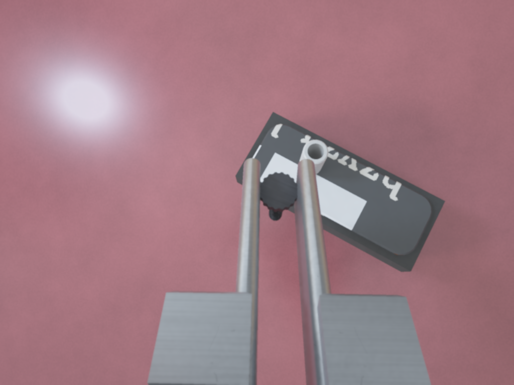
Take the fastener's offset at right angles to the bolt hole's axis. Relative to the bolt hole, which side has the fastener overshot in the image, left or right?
Left

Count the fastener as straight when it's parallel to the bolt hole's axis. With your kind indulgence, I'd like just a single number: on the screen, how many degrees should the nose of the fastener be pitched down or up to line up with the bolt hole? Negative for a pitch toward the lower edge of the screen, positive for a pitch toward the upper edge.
+5.7°

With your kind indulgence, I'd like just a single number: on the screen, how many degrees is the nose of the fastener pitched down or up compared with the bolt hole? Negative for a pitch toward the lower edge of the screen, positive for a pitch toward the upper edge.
-5.7°

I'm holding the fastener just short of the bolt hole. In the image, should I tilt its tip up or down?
Up

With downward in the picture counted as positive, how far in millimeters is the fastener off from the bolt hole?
+21.5 mm

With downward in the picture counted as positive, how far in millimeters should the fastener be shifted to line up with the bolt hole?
-21.5 mm

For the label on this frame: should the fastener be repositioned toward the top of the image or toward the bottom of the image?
Top
